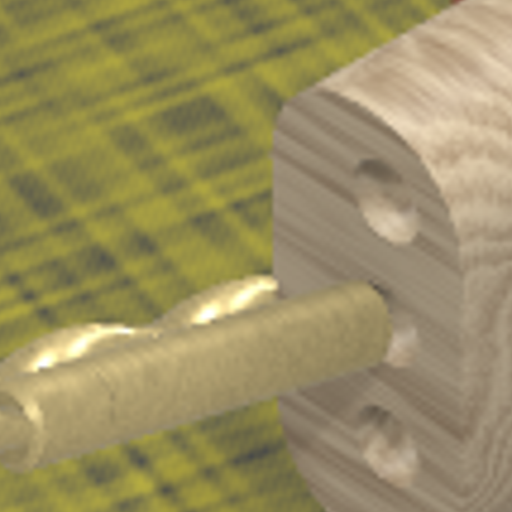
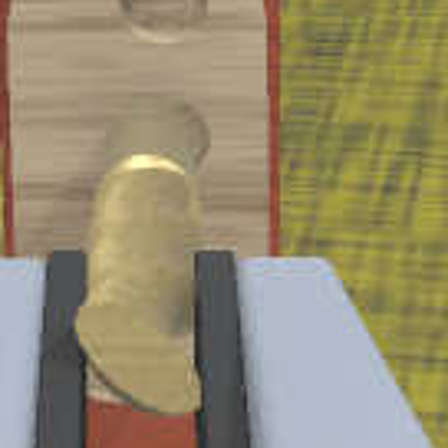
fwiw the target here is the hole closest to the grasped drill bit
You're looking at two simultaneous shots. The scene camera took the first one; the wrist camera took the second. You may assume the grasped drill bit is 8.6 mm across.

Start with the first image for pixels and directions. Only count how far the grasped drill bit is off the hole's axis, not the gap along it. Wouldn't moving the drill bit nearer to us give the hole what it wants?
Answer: Yes
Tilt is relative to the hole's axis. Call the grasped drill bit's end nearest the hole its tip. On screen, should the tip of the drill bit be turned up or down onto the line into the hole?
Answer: up
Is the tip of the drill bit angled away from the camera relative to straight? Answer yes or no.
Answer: yes
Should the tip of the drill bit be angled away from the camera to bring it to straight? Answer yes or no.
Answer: no
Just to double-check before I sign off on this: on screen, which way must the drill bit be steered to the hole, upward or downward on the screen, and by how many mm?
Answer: Downward, 1.3 mm
